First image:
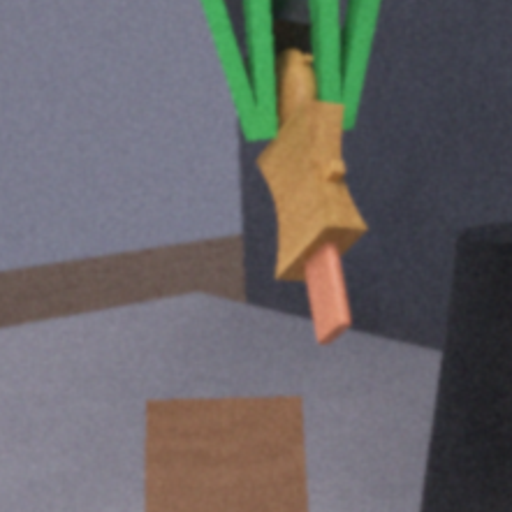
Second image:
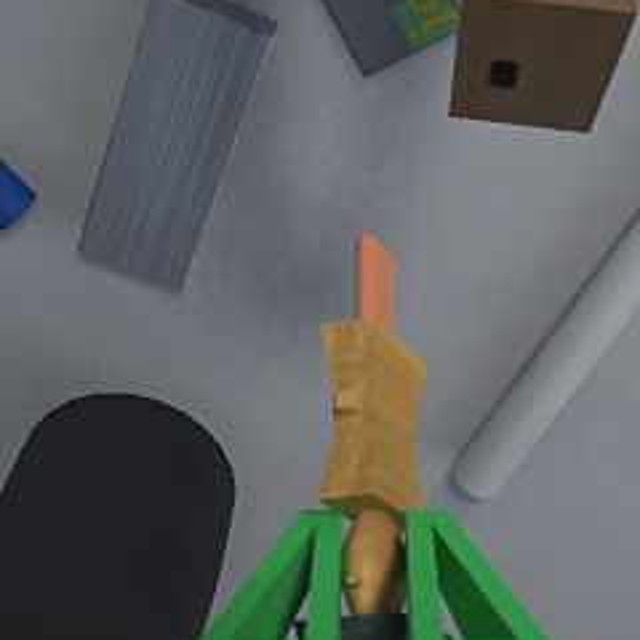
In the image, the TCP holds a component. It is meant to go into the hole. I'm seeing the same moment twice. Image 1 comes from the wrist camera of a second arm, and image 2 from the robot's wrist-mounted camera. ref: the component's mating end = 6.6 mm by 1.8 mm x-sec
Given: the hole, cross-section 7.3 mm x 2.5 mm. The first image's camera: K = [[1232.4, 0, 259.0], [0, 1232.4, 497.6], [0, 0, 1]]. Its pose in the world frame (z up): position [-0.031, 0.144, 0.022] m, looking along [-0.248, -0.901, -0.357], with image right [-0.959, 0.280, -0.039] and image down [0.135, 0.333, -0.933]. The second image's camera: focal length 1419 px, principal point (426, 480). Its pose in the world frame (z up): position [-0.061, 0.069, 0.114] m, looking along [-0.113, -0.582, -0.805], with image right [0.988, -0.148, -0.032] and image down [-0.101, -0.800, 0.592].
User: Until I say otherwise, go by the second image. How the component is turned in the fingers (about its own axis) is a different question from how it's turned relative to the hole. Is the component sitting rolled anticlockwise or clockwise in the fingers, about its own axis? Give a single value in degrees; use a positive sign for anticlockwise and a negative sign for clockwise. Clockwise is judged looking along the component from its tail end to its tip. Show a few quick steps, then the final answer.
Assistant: Across its tip, its midline runs from (367, 249) to (383, 246)
Square in the fingers, that would run from (366, 248) to (384, 248)
So it's rolled about 23° anticlockwise
Answer: 23
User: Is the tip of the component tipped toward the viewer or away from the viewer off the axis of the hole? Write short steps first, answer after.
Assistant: If it were straight, the component would be seen about 75° from end-on
It's seen about 64° from end-on
Its tail end leans 75 - 64 = 11° toward the viewer, so its tip points away from the viewer
Answer: Away
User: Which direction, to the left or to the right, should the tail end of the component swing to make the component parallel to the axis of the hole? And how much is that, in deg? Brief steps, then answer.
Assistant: Tip at (375, 248)
30 mm back along its center line: (375, 540)
If it were straight, that would be at (339, 547)
The difference has a component of 36.7 px to the right
At about 10.49 px/mm, that's 36.7 / 10.49 = 3.5 mm
Its tail end leans asin(3.5 / 30) = 7° that way, so its tip points to the left
Answer: Left, 7 degrees
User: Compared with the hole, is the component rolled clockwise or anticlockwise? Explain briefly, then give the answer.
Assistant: Across its tip, its midline runs from (367, 249) to (383, 246)
Matched to the hole, that would run from (366, 248) to (384, 248)
So it's rolled about 23° anticlockwise
Answer: Anticlockwise
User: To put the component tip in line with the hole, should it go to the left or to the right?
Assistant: Right
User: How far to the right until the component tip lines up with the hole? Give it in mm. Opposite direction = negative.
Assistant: 10.7
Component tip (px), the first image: (334, 334)
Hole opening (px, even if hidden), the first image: (250, 478)
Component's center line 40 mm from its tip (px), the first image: (283, 49)
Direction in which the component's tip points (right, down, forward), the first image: [0.15, 0.95, -0.26]
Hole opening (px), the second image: (503, 75)
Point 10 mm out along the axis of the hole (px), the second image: (492, 170)
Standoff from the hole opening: 19.3 mm
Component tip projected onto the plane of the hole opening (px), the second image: (398, 62)
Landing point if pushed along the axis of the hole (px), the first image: (344, 475)
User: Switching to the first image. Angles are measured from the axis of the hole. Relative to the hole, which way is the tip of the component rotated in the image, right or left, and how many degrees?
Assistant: Right, 6 degrees
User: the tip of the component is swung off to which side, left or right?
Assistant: right
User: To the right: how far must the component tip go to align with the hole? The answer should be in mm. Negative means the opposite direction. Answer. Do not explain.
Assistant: -10.7
